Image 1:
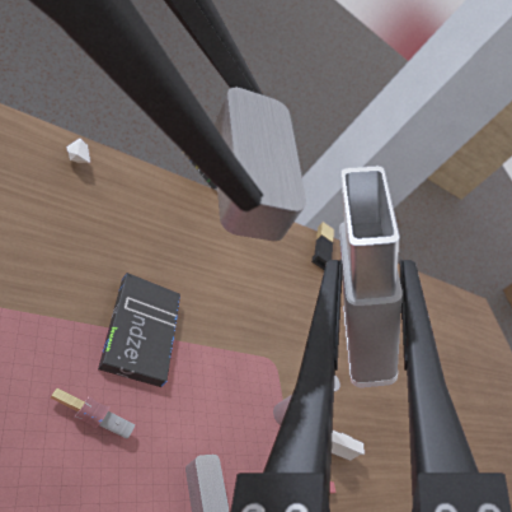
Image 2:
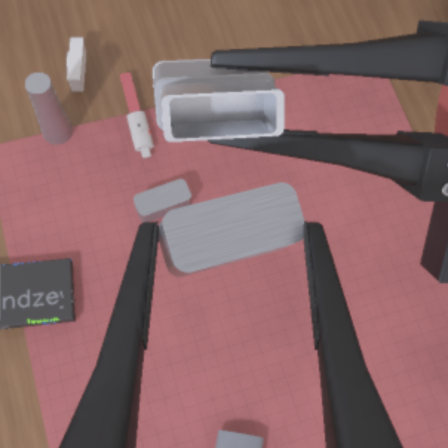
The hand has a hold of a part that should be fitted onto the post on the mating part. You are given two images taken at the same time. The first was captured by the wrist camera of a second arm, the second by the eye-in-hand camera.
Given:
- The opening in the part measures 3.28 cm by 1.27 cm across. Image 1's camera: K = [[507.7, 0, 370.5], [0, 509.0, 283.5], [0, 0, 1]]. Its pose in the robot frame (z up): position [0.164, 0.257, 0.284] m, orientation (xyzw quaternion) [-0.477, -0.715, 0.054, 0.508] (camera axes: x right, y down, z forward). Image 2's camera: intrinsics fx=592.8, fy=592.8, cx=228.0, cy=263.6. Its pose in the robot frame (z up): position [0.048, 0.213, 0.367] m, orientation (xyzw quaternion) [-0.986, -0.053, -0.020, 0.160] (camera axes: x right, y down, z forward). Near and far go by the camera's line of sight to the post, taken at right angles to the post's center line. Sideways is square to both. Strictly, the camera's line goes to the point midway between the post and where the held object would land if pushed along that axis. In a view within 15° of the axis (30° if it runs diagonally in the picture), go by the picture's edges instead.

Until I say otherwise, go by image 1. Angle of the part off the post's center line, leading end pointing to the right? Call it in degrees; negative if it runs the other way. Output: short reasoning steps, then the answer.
Leading end at [247, 180]
10 mm back along its center line: [262, 152]
If it were straight, that would be at [239, 145]
The difference has a component of 21.5 px to the right
At about 4.29 px/mm, that's 21.5 / 4.29 = 5.0 mm
Its back end leans asin(5.0 / 10) = 30° that way, so its leading end points to the left
Final answer: -30
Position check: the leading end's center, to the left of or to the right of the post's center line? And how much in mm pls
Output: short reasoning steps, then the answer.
Leading end at [247, 180], post at [368, 202]
Gap along the axis ≈ 8.4 mm
Pushed straight on, it lands at [253, 206]
Its miss has a component of 114.5 px to the left
Scale that way ≈ 3.81 px/mm
Offset = 114.5 / 3.81 = 30.1 mm
Final answer: left, 30.1 mm
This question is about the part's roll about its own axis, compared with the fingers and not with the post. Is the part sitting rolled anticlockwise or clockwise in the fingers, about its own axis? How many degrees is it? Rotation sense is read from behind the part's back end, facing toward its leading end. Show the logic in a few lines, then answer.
Across its leading end, its midline runs from [215, 173] to [277, 187]
Square in the fingers, that would run from [216, 166] to [277, 193]
So it's rolled about 17° anticlockwise
Final answer: anticlockwise, 17°
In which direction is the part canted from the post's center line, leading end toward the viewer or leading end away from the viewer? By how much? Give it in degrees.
away, 11°
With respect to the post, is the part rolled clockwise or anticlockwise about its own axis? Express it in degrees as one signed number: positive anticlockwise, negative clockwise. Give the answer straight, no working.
9
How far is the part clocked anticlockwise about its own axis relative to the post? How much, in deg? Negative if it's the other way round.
9
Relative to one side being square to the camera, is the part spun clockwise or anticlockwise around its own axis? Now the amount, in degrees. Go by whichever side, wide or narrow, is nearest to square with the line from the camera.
anticlockwise, 25°
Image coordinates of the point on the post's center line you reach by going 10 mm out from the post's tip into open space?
[367, 170]
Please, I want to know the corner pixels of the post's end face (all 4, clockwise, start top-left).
[341, 168], [383, 166], [399, 241], [350, 245]
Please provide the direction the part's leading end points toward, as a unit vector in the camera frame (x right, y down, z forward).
[-0.52, 0.51, 0.69]
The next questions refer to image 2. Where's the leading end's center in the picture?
[225, 234]
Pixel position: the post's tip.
[224, 116]
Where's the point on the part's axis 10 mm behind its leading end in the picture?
[234, 227]
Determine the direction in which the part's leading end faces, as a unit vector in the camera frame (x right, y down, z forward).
[-0.23, 0.12, 0.97]
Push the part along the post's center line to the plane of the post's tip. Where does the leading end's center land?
[221, 223]
